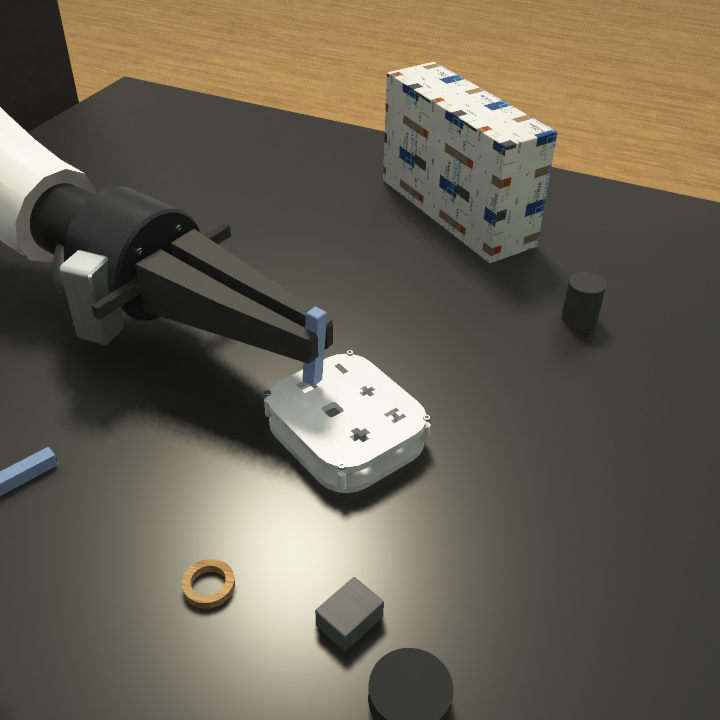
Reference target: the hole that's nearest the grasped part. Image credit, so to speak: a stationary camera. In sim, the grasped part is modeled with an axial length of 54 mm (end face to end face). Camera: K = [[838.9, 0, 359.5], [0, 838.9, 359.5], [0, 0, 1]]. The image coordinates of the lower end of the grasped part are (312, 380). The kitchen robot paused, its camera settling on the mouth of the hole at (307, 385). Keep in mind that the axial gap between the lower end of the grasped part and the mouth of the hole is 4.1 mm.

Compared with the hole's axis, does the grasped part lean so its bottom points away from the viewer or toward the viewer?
Away
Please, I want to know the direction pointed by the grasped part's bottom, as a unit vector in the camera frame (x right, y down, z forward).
[-0.08, 0.74, 0.67]
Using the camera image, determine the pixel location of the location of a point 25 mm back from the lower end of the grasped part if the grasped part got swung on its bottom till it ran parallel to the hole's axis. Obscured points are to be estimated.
(311, 349)
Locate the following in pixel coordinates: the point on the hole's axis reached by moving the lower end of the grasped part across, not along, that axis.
(306, 380)
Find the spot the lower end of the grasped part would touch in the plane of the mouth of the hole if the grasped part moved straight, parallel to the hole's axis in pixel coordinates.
(312, 385)
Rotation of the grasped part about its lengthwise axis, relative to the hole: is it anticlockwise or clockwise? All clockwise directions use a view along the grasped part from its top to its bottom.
Anticlockwise
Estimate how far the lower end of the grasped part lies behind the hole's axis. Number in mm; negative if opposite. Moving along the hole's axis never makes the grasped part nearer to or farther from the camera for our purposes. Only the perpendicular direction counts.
-0.4
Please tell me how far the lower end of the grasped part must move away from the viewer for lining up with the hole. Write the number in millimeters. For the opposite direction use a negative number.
0.4
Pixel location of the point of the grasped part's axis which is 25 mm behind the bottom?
(314, 350)
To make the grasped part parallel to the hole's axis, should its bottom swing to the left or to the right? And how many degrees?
3.8° right
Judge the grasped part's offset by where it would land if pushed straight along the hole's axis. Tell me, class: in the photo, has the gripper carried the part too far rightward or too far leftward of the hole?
It has carried it too far rightward.
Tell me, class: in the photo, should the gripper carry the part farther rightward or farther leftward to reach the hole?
It should carry it farther leftward.
